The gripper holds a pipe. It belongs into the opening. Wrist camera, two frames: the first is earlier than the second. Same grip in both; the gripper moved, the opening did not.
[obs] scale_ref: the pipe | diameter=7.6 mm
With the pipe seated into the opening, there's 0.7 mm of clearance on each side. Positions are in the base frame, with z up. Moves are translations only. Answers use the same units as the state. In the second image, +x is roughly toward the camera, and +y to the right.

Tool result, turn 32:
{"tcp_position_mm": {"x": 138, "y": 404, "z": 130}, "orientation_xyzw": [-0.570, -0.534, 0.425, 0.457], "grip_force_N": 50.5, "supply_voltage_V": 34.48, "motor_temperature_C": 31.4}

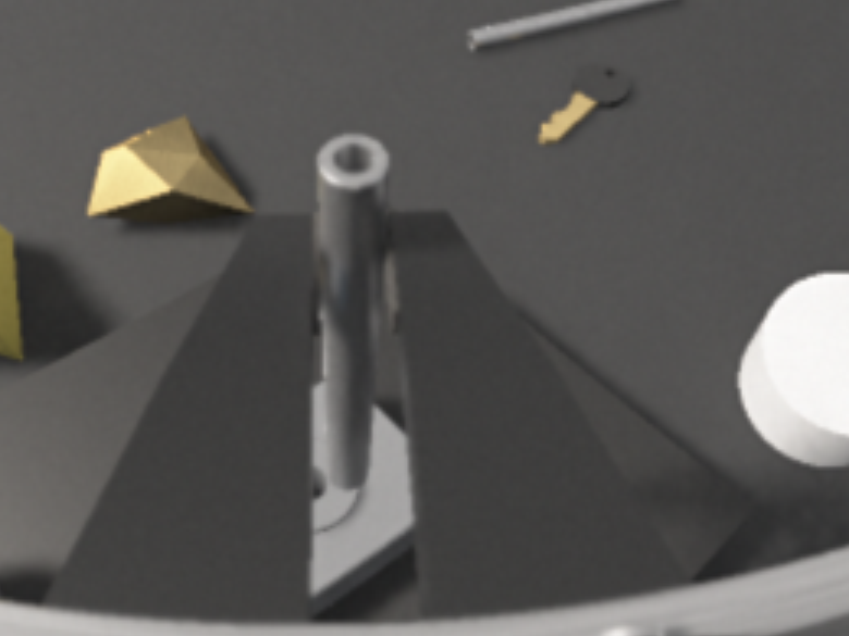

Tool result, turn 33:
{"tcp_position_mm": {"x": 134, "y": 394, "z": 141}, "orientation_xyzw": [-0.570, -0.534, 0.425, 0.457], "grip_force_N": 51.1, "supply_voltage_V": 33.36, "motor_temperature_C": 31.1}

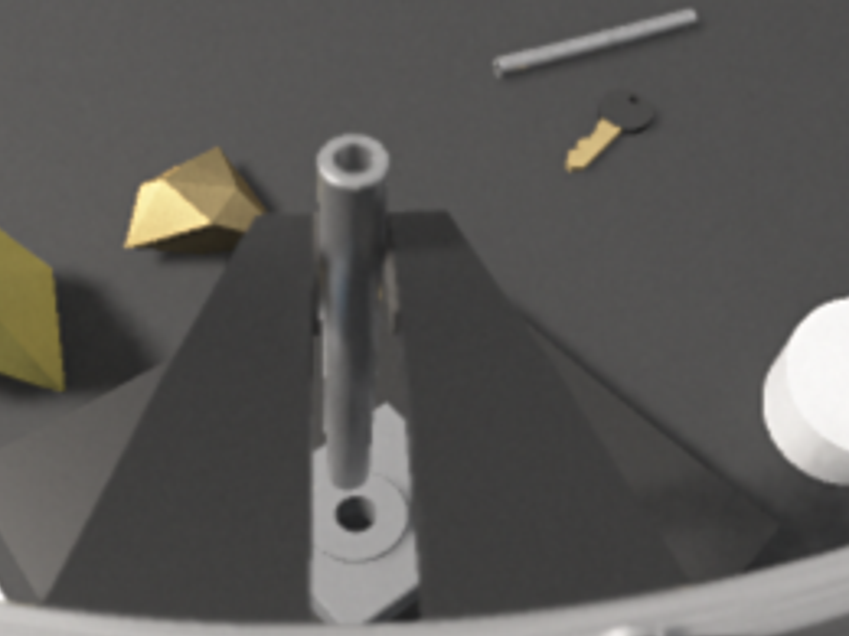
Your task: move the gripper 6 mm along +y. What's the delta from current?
{"x": 0, "y": 6, "z": 0}
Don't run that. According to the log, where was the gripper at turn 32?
{"x": 138, "y": 404, "z": 130}
